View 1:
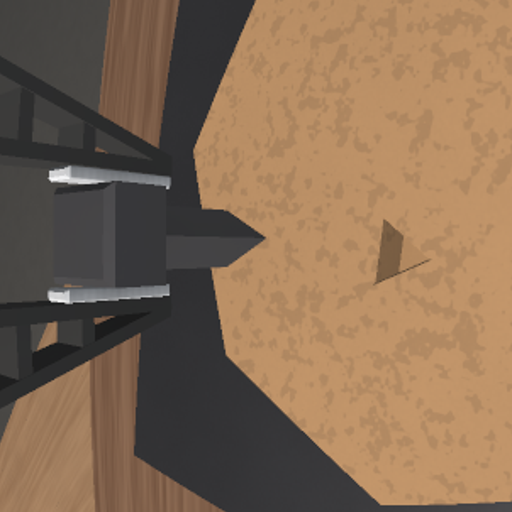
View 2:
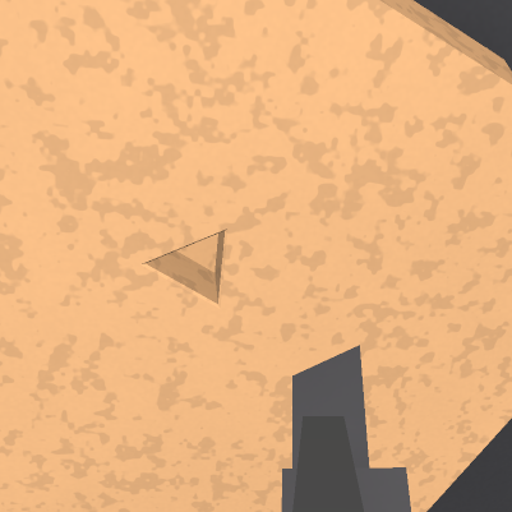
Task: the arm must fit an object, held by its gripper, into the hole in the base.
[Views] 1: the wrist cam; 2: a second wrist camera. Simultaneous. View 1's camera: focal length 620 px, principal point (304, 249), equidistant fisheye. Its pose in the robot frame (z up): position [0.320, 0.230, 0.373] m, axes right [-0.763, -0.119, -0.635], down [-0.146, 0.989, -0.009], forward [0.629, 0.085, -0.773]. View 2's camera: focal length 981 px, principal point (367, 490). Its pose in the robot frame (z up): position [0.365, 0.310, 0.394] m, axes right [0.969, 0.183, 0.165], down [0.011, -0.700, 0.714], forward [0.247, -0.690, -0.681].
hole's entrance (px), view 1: (394, 253)
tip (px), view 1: (240, 238)
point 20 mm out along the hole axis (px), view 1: (322, 252)
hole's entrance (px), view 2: (196, 268)
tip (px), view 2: (336, 374)
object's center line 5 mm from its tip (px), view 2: (337, 401)
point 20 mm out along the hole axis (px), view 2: (204, 363)
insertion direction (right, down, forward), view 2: [-0.17, -0.71, 0.68]
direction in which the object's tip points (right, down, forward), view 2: [-0.05, -0.71, 0.70]
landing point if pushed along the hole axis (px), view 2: (314, 275)
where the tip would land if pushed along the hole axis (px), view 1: (322, 241)
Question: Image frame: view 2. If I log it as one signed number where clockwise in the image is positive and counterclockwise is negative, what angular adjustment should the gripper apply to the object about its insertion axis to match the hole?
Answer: 8°
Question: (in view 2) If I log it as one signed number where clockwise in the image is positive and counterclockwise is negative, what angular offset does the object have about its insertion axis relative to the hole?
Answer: -8°
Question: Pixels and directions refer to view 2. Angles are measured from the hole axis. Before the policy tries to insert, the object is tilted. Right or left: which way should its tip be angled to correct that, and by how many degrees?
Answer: Left, 6 degrees
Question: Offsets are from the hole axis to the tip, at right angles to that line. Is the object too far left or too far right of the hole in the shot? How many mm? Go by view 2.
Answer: Right, 15 mm
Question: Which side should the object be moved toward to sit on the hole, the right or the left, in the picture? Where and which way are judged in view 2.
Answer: left
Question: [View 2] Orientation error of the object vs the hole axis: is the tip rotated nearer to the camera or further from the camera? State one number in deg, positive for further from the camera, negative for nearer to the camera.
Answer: 1
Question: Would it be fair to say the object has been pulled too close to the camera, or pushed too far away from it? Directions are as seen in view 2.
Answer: pushed
